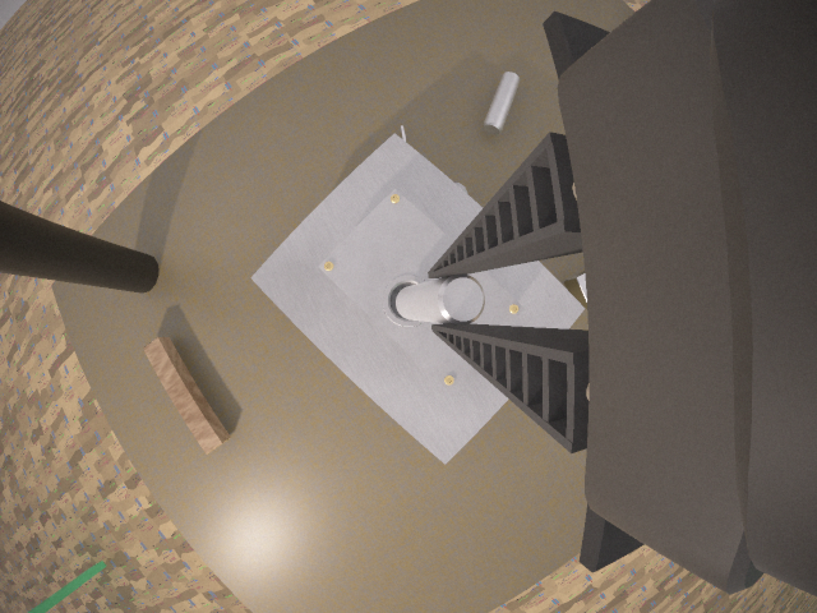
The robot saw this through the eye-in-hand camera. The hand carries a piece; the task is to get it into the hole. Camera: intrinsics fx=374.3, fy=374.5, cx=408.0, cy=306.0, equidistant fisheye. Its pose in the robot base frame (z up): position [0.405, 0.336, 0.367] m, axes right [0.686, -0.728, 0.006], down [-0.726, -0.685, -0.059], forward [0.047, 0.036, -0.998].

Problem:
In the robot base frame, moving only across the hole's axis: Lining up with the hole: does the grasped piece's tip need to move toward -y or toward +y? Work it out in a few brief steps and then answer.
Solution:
Move to the right ≈ -2.1 mm, along [0.69, -0.73, 0.00]
Move toward the bottom of the picture ≈ -1.9 mm, along [-0.73, -0.69, 0.00]
y: -2.1 × -0.73 + -1.9 × -0.69 = 2.8 mm
Final answer: +y
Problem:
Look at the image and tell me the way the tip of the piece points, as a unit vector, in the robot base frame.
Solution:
[-0.13, 0.21, -0.97]
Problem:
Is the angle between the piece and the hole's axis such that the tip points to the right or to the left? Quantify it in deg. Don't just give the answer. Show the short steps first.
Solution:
Tip at x=411, y=302
50 mm back along its center line: x=436, y=301
If it were straight, that would be at x=413, y=296
The difference has a component of 23.6 px to the right
At about 1.99 px/mm, that's 23.6 / 1.99 = 11.9 mm
Its rear end leans asin(11.9 / 50) = 14° that way, so its tip points to the left
Final answer: 14° left
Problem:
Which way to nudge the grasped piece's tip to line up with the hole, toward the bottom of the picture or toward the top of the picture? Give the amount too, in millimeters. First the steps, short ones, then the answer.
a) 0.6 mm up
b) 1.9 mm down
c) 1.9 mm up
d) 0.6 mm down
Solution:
Tip at x=411, y=302, hole at x=408, y=300
Gap along the axis ≈ 6.8 mm
Pushed straight in, it lands at x=411, y=303
Its miss has a component of 3.0 px toward the bottom of the picture
Scale that way ≈ 1.54 px/mm
Offset = 3.0 / 1.54 = 1.9 mm
Final answer: c
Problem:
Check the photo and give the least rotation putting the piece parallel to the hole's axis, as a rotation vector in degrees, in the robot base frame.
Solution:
[-12, -7, 0]
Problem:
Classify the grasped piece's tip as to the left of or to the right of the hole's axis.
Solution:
Right
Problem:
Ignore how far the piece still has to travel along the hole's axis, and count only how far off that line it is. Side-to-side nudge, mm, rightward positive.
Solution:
-2.1 mm
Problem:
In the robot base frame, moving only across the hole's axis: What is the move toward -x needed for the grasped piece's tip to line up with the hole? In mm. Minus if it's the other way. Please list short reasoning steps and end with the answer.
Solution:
Move to the right ≈ -2.1 mm, along [0.69, -0.73, 0.00]
Move toward the bottom of the picture ≈ -1.9 mm, along [-0.73, -0.69, 0.00]
x: -2.1 × 0.69 + -1.9 × -0.73 = -0.1 mm
Final answer: +0.1
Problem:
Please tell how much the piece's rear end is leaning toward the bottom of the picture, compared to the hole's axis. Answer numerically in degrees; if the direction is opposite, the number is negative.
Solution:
+3
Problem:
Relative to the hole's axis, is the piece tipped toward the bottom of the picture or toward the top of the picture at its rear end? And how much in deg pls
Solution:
3° down
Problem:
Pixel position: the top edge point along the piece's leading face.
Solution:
x=411, y=288
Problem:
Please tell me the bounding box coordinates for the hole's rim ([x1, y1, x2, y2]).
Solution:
[389, 282, 427, 319]
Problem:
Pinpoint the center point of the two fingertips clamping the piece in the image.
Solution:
x=441, y=300
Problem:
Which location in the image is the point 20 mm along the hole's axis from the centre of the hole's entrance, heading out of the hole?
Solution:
x=408, y=298
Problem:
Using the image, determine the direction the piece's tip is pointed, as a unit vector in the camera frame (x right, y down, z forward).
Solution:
[-0.24, 0.01, 0.97]
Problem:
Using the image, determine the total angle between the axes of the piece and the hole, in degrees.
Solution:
14
